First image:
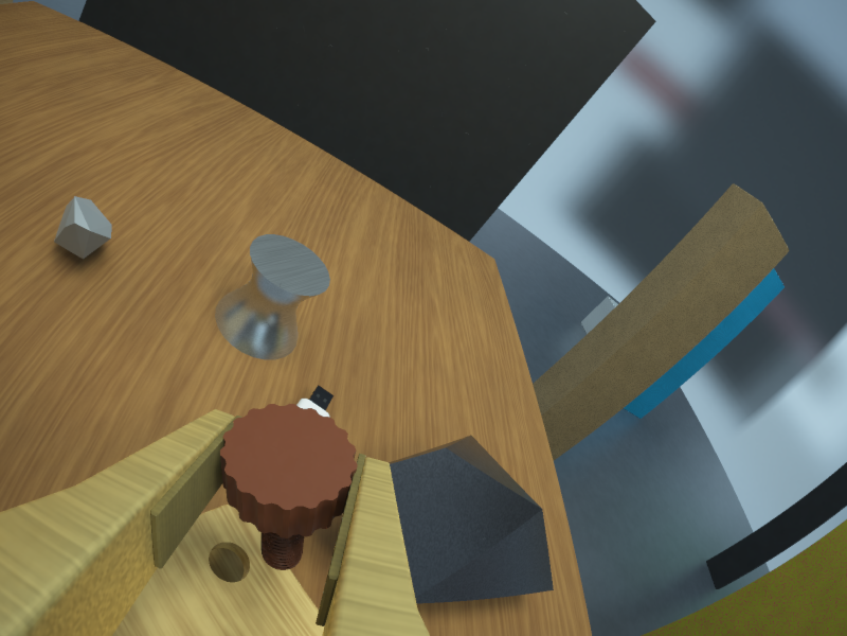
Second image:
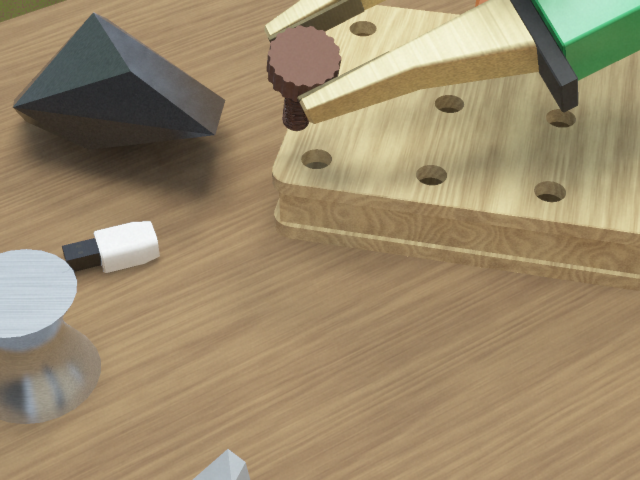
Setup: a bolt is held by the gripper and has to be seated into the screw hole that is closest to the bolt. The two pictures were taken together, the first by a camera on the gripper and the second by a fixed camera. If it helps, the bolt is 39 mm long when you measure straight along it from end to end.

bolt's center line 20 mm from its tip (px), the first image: (284, 510)
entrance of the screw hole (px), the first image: (229, 561)
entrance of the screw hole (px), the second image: (316, 159)
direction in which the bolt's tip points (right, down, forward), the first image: [-0.26, 0.84, 0.48]
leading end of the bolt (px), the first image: (281, 553)
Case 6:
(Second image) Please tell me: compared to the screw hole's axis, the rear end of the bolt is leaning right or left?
right
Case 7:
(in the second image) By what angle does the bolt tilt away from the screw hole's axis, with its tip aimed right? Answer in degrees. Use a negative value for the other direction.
-5.4
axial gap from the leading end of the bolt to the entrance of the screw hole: 12.5 mm
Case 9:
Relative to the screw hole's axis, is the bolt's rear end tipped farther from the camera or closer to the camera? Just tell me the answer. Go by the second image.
closer
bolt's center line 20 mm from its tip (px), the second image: (300, 88)
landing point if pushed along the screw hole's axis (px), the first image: (265, 565)
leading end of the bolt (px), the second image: (295, 120)
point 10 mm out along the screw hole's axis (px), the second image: (316, 137)
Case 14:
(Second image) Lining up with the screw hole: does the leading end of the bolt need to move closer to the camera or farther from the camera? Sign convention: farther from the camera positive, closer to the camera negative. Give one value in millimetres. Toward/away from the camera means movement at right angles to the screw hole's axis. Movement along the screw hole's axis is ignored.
-6.8
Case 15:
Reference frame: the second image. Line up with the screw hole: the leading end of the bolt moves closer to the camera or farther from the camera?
closer
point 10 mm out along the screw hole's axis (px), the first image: (239, 552)
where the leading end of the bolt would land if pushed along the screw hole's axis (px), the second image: (296, 147)
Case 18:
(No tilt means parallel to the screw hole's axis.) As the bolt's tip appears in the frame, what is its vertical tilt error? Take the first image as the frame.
Tip tilted down
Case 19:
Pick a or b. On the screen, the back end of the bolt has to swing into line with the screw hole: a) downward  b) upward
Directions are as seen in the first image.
a
